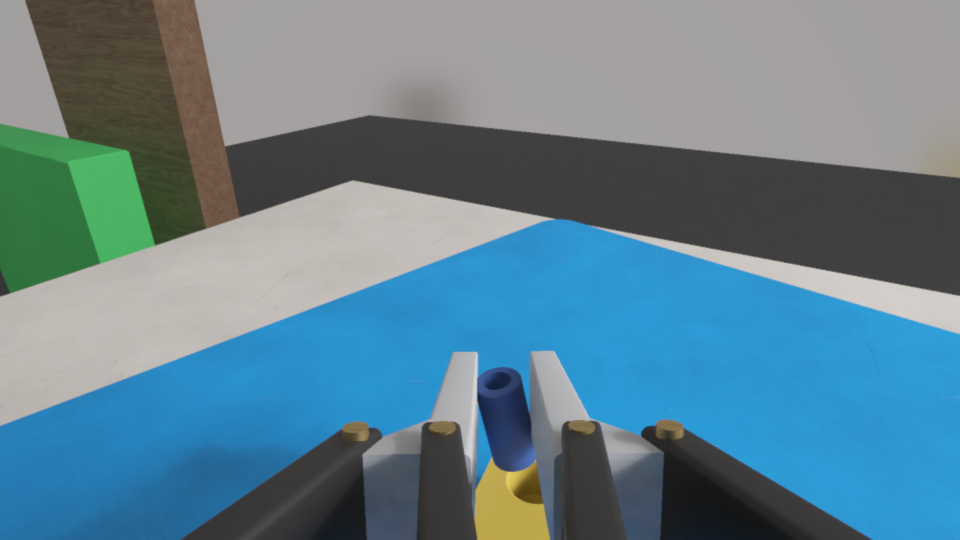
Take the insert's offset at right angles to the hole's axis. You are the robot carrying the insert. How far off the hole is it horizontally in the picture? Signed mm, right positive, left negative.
-5.7 mm

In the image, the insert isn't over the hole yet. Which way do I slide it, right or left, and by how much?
Right, 5.7 mm

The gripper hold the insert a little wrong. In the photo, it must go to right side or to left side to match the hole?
Right side

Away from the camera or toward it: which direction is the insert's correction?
Away from the camera.

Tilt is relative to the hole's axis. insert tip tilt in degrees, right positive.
11
